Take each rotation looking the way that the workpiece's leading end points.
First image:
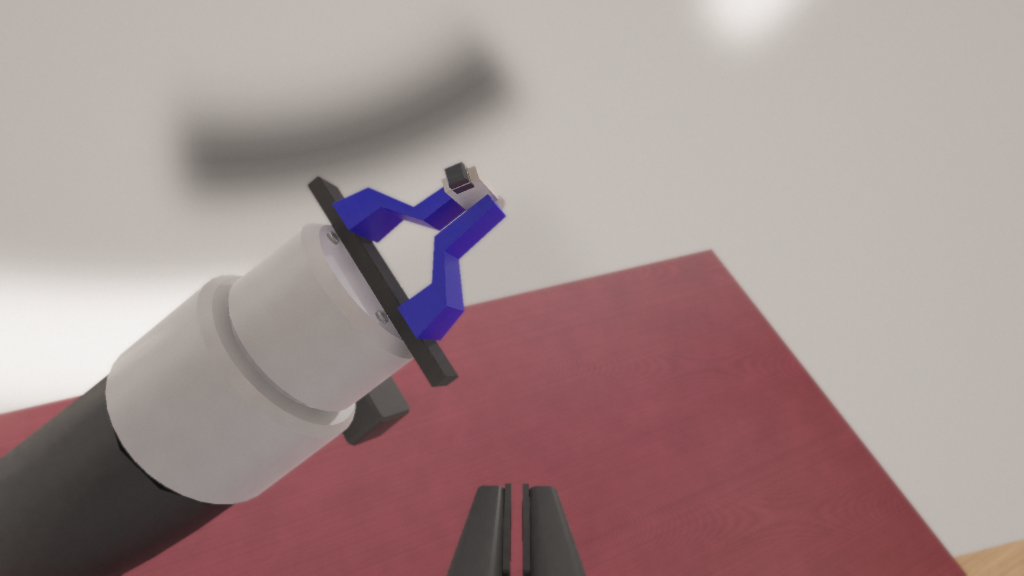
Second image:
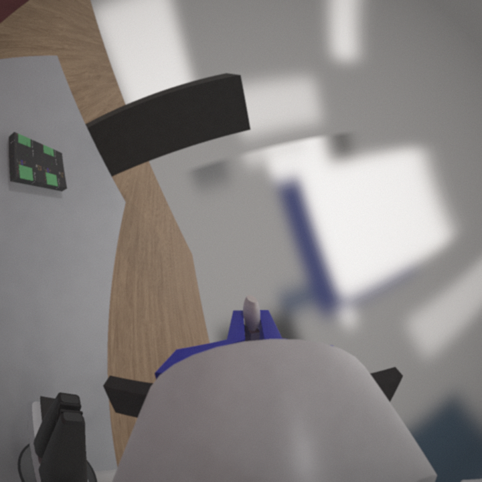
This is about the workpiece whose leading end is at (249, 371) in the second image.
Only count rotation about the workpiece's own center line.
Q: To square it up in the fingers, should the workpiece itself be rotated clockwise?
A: Yes
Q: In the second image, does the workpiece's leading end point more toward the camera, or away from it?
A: Away
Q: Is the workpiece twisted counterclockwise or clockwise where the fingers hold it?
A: Counterclockwise
